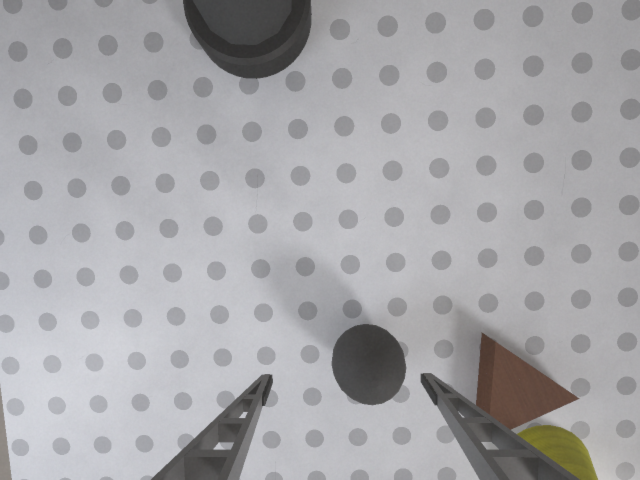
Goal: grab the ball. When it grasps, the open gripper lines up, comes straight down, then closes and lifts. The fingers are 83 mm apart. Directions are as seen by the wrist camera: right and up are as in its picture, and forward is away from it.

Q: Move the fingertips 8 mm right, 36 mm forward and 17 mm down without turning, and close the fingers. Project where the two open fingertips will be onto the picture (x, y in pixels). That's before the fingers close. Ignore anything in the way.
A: (292, 375) and (411, 374)

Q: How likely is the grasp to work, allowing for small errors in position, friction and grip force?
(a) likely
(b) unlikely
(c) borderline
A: a
